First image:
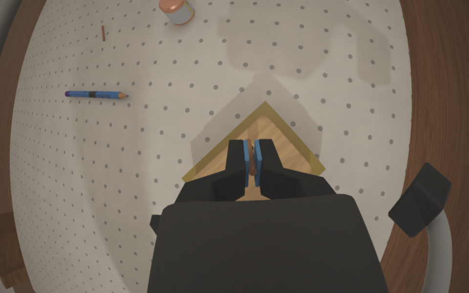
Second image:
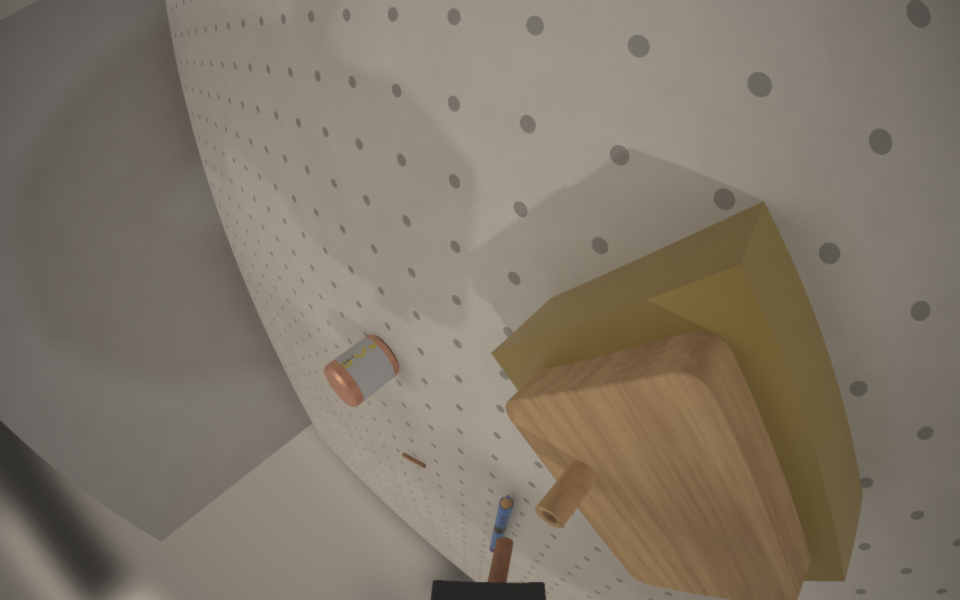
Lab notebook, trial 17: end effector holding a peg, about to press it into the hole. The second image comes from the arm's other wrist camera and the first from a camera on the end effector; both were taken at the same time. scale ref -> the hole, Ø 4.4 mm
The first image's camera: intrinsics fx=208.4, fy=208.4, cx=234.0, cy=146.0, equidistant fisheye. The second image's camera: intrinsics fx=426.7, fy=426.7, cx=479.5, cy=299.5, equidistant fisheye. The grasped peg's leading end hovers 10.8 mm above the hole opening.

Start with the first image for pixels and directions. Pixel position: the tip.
(247, 141)

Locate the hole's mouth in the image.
(250, 148)

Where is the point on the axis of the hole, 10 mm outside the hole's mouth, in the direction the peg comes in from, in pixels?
(248, 148)

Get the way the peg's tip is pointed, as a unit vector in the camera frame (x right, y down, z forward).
[-0.02, -0.50, 0.87]

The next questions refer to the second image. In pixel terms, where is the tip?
(504, 541)

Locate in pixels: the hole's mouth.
(548, 517)

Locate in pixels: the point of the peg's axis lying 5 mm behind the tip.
(501, 559)

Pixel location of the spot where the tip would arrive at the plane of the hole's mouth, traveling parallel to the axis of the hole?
(533, 508)

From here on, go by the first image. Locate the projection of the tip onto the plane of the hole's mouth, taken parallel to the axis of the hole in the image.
(249, 142)

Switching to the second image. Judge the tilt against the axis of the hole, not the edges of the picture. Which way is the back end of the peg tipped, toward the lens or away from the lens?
Toward the lens

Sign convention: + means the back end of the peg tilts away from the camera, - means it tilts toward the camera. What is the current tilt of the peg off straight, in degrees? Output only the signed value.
-19

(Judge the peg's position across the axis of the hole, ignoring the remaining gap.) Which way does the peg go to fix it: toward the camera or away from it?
Toward the camera, 1 mm.

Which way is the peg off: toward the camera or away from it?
Away from the camera, 1 mm.

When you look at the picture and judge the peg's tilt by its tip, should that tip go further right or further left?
The tip should go further right.

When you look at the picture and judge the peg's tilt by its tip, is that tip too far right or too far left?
The tip is too far left.

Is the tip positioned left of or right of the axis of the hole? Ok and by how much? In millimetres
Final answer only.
left, 4 mm
